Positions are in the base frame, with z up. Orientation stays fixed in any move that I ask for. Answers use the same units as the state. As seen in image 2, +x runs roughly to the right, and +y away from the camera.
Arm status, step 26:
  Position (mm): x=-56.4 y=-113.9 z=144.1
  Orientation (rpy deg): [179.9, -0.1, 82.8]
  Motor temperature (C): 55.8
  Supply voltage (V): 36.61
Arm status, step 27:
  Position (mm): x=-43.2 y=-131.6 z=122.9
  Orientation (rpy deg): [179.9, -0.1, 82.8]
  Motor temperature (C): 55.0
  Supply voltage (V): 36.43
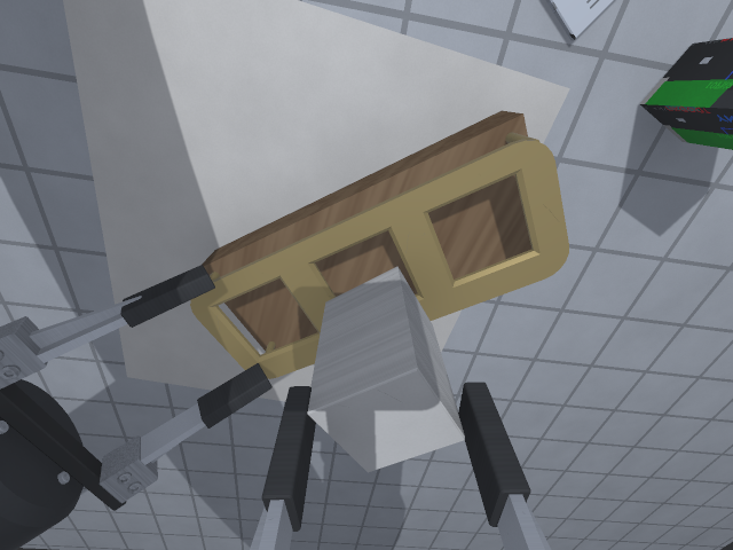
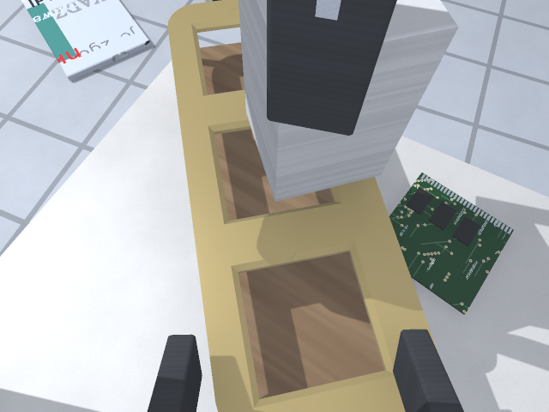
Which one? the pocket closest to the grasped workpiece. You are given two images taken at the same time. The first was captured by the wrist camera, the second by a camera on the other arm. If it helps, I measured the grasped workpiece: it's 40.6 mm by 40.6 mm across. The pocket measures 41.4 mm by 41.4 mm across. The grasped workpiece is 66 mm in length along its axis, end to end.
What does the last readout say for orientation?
[179.9, -0.1, 82.8]

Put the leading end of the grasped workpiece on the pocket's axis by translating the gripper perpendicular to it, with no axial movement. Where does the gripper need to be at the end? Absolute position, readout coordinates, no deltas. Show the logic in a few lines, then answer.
Now at x=-43.2 y=-131.6 z=122.9
Move by x=-14.4 y=-4.4 z=0.0
x: -43.2 - 14.4 = -57.6
y: -131.6 - 4.4 = -136.0
z: 122.9 + 0.0 = 122.9
Answer: x=-57.6 y=-136.0 z=122.9

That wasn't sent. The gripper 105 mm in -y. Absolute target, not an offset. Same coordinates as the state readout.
x=-43.2 y=-236.6 z=122.9
